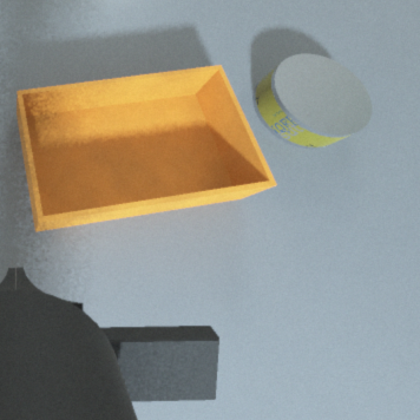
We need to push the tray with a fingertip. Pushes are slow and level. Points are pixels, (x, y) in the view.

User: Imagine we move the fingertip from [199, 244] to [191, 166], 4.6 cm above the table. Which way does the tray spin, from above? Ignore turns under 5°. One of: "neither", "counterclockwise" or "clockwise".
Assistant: counterclockwise
